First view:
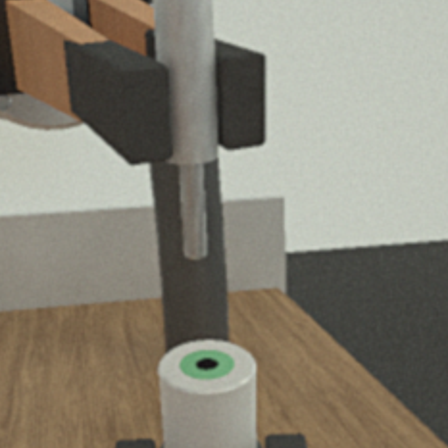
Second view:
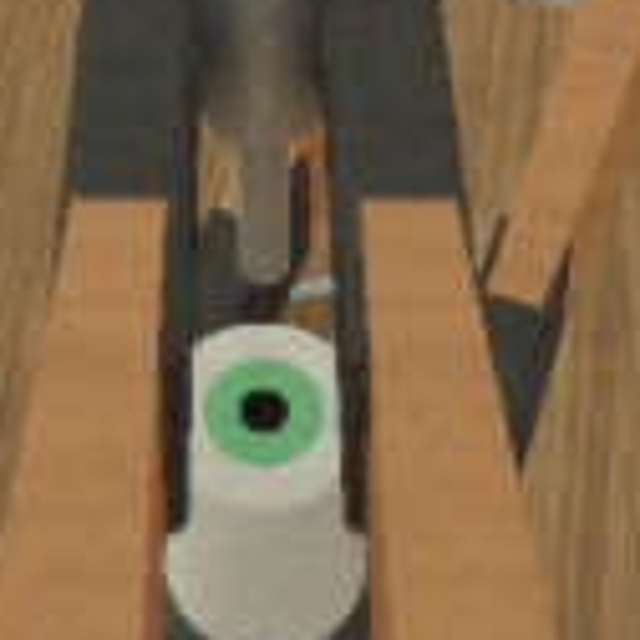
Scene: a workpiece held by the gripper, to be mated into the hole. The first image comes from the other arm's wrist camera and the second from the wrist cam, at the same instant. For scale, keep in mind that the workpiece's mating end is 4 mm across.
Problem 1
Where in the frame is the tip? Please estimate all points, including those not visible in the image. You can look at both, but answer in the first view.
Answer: (195, 256)

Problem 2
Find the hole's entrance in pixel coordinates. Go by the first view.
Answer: (206, 364)

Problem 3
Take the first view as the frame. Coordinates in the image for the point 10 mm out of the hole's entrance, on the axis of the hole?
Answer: (204, 316)

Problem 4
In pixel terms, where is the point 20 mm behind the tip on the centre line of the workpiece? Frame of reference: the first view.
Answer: (190, 144)

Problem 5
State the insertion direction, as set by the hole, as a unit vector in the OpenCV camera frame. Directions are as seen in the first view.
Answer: [0.05, 0.91, 0.41]

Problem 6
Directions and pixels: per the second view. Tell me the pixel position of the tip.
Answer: (264, 267)

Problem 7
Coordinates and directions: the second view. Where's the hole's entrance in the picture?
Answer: (263, 410)

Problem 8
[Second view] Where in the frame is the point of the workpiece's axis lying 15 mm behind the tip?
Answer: (262, 129)

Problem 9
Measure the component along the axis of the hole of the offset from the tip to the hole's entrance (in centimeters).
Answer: 2.0

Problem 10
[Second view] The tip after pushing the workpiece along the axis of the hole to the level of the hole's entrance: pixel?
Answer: (265, 442)

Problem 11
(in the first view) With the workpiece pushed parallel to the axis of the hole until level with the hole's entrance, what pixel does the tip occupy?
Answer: (200, 356)

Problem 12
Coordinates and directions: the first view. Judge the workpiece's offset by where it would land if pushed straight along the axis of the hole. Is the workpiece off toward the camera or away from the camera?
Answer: away from the camera

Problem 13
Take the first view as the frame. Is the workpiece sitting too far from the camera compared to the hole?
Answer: Yes

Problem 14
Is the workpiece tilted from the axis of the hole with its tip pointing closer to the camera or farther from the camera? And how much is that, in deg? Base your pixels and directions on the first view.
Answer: 1 degree closer

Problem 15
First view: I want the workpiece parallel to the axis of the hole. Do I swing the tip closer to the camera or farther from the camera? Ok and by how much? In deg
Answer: 1 degree farther

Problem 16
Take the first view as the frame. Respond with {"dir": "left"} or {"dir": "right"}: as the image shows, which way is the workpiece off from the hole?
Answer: {"dir": "left"}

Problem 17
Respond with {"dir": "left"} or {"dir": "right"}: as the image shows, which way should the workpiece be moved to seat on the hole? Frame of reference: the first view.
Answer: {"dir": "right"}

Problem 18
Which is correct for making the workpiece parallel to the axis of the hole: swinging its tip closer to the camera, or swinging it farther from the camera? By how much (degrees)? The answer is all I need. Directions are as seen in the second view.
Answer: 1 degree closer
